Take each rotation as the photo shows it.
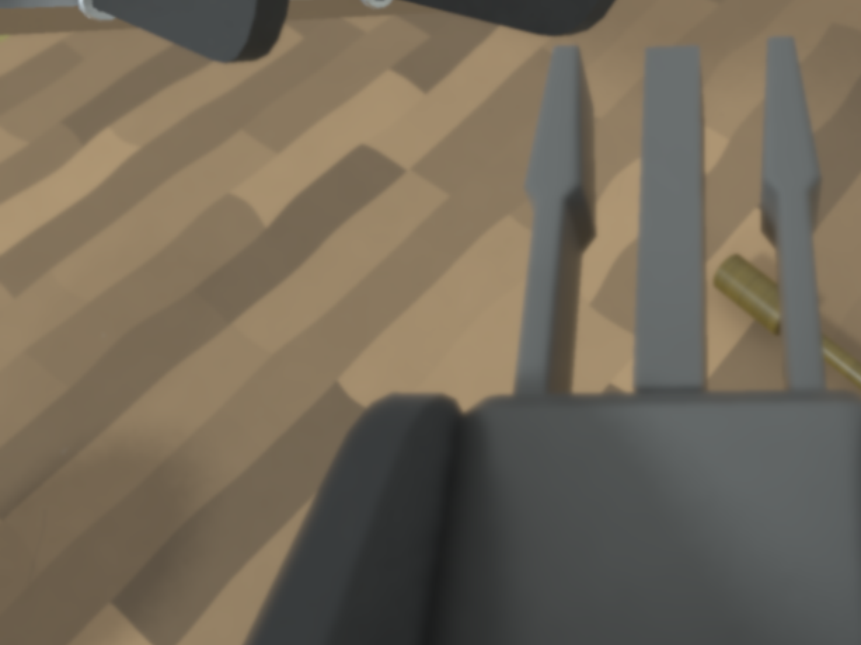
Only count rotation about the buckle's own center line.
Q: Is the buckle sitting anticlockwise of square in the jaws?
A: Yes

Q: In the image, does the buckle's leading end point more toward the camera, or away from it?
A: Away
